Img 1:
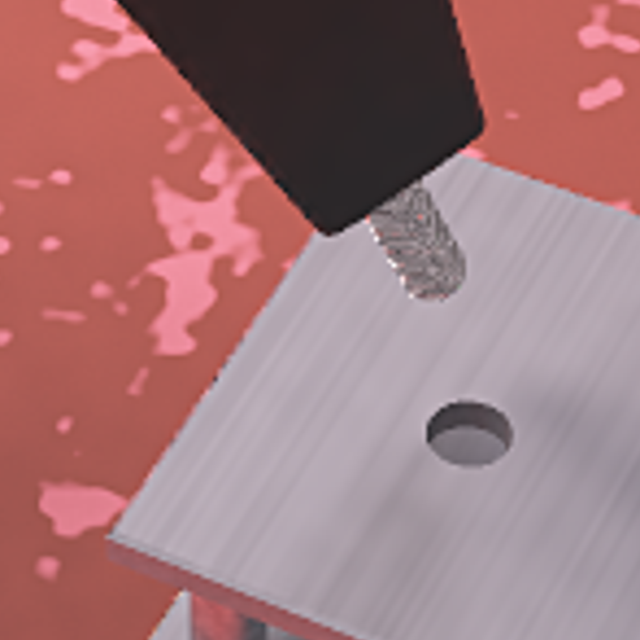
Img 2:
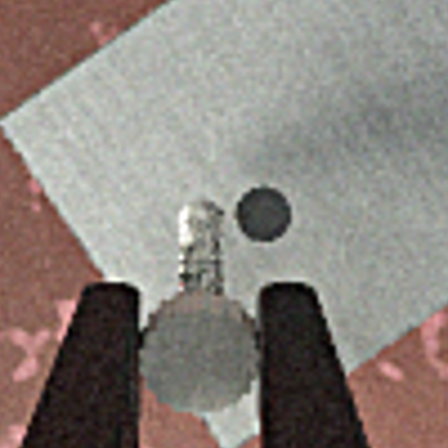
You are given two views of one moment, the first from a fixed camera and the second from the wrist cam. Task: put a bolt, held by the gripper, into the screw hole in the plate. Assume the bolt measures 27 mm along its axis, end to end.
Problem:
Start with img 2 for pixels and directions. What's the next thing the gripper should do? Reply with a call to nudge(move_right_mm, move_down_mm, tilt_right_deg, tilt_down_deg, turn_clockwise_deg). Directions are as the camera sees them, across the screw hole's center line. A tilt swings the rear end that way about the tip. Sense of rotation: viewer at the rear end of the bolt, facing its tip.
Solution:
nudge(4.9, 0.0, -4, -23, 0)
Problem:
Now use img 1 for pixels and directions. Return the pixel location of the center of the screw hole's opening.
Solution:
(469, 433)
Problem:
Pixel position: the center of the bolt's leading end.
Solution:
(435, 273)
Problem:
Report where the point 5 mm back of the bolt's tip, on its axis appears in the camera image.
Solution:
(413, 234)
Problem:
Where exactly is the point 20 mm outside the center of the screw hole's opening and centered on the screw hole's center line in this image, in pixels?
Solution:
(487, 201)
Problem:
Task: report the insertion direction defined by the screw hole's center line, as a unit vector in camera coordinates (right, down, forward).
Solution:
[0.03, 0.66, 0.75]
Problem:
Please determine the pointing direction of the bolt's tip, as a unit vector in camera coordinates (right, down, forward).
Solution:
[0.34, 0.42, 0.84]
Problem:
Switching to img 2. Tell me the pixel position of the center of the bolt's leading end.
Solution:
(203, 217)
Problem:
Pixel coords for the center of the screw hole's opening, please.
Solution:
(263, 214)
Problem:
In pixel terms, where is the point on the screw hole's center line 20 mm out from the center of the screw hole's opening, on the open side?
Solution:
(250, 222)
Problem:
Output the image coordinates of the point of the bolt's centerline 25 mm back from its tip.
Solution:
(200, 352)
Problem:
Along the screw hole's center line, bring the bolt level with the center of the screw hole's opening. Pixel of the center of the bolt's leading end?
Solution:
(211, 214)
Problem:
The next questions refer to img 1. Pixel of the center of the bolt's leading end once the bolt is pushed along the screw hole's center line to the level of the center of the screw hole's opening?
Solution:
(428, 380)
